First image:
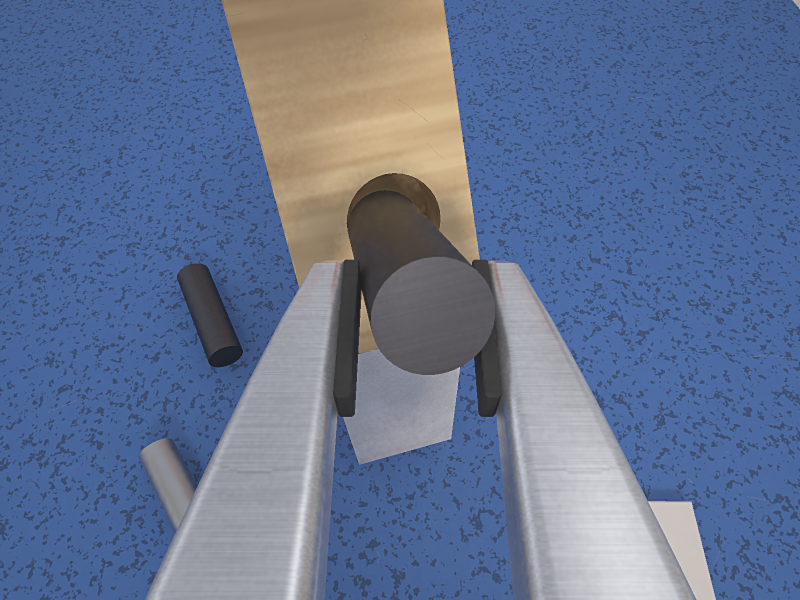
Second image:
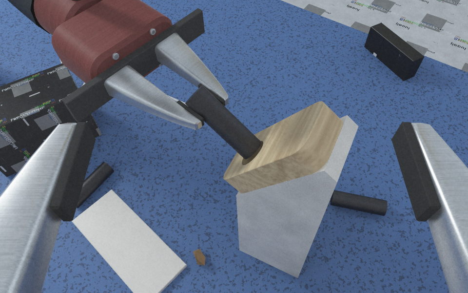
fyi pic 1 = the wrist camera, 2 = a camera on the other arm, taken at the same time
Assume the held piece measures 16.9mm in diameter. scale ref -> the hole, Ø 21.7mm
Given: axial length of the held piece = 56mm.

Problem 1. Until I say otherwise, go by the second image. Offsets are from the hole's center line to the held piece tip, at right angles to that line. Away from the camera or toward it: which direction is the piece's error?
Away from the camera.
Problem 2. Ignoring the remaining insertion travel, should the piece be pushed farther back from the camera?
No.
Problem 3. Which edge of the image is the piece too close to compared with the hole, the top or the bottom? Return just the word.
top
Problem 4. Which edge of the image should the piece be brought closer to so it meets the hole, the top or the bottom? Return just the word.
bottom
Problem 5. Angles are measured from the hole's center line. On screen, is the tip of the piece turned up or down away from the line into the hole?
down
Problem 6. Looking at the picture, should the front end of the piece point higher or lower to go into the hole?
higher
